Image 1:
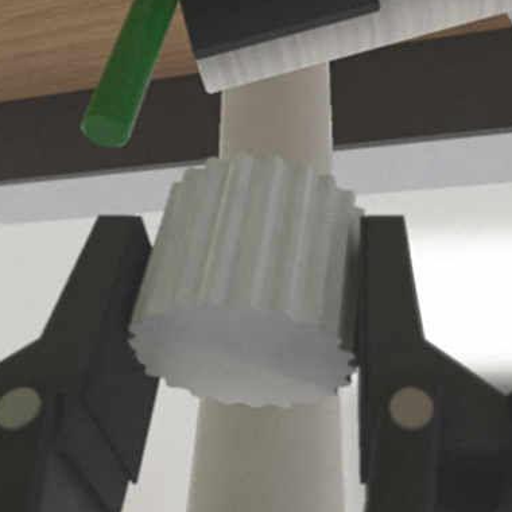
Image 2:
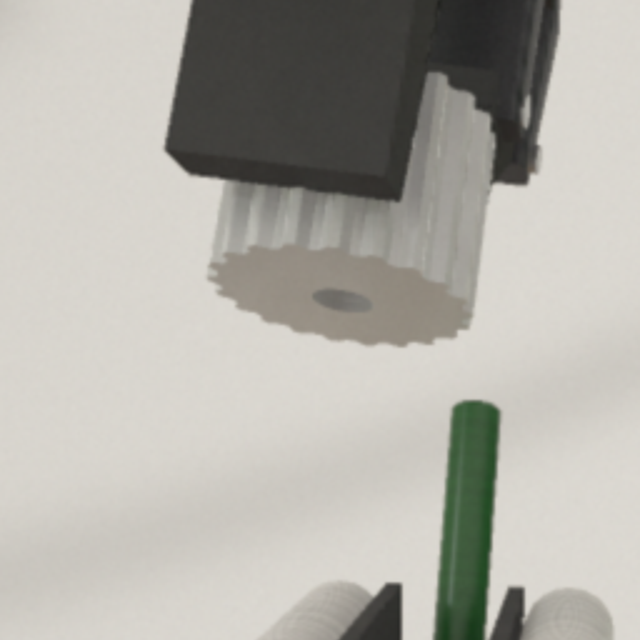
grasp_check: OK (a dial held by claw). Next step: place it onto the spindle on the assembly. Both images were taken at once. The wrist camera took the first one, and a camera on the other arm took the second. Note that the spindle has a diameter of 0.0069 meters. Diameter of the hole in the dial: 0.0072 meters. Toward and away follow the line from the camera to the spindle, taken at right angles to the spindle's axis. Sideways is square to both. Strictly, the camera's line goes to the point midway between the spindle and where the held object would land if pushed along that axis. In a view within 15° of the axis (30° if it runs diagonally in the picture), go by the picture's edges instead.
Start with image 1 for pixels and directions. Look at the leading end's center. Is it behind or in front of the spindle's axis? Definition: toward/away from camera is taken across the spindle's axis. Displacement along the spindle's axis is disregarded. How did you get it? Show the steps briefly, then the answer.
Image 1: leading end at (268, 220), spindle at (103, 134)
Image 2: leading end at (343, 301), spindle at (476, 406)
Let g be the gap along the axis, d the offset away from image 1's camera, and s the offset to the right in image 1
s ≈ 26.7 mm
In image 1 it looks 3.5 mm out along the axis: 0.8 g + 0.59 d - 0.09 s = 3.5
In image 2 it looks 11.1 mm out along the axis: 0.95 g - 0.16 d + 0.25 s = 11.1
Solving: g = 5.2 mm, d = 3.0 mm
=> behind
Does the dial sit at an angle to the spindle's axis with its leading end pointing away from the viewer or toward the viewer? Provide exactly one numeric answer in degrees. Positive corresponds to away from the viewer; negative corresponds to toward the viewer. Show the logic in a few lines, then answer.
Leading end at (268, 220)
20 mm back along its center line: (247, 335)
If it were straight, that would be at (245, 338)
The difference has a component of 3.1 px toward the viewer
At about 3.21 px/mm, that's 3.1 / 3.21 = 1.0 mm
Its tail end leans asin(1.0 / 20) = 3° that way, so its leading end points away from the viewer
=> 3
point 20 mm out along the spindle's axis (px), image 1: (59, 249)
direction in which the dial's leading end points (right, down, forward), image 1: [0.06, -0.78, 0.63]
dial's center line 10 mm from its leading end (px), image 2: (354, 224)
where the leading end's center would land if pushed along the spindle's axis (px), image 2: (338, 341)
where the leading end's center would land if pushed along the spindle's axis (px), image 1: (273, 194)
